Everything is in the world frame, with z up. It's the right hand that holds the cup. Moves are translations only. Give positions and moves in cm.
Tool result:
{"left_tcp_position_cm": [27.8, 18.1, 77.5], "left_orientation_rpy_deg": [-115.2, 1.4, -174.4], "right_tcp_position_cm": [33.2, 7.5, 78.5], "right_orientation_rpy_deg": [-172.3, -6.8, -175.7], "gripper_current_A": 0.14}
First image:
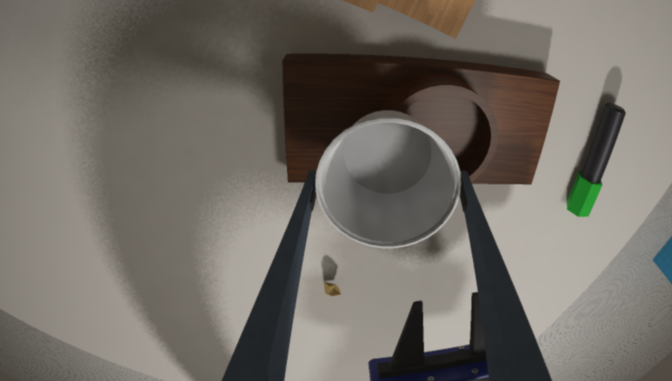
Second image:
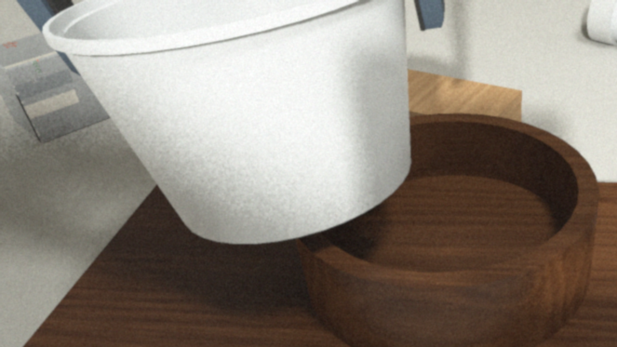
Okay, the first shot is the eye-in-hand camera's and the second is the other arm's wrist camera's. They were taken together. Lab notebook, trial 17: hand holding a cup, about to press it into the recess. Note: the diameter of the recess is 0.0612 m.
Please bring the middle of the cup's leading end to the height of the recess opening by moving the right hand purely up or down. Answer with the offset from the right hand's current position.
[0.0, 0.0, -0.4]

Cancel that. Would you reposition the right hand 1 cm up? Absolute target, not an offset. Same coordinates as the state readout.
[33.2, 7.5, 79.5]
